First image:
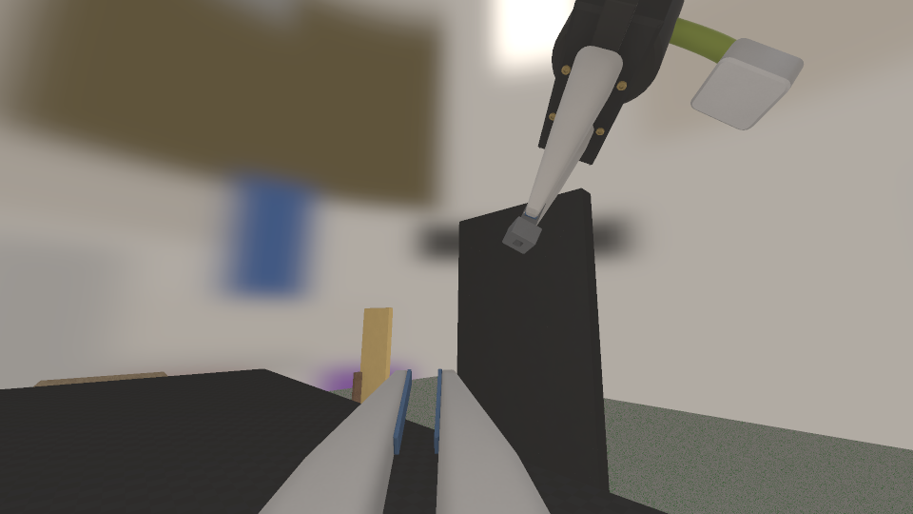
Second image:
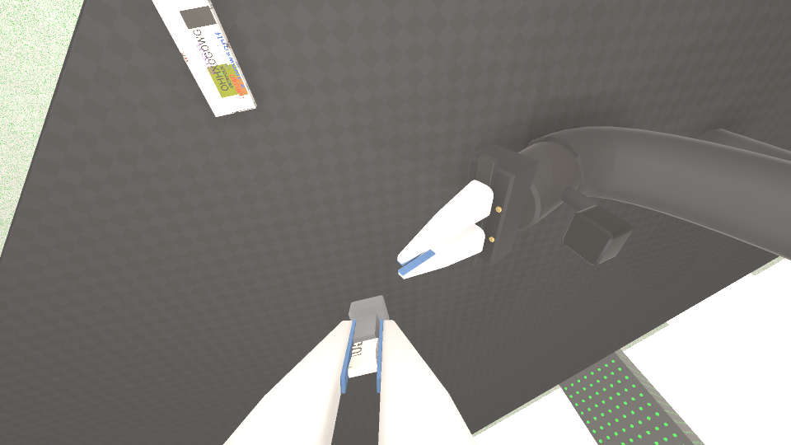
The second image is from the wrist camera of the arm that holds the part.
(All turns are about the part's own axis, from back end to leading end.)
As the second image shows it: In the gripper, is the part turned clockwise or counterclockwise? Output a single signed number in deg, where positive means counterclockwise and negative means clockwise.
14
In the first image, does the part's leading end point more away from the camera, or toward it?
toward
